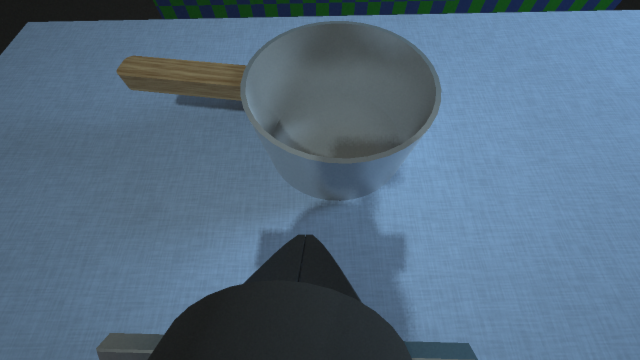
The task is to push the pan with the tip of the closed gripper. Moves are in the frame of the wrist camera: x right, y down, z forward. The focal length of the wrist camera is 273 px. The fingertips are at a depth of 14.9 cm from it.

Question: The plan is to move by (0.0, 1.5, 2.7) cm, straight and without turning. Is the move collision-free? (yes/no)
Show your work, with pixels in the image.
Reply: Path of the gripper's tip: (305, 239) to (308, 253)
Height above the table: 5.5 cm to 2.4 cm
Nothing is in the way.
Answer: yes

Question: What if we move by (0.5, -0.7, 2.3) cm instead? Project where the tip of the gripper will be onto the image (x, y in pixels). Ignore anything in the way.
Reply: (315, 220)

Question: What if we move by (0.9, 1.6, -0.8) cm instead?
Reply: (322, 274)

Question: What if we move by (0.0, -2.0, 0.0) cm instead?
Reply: (305, 202)

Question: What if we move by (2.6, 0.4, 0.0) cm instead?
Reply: (352, 247)
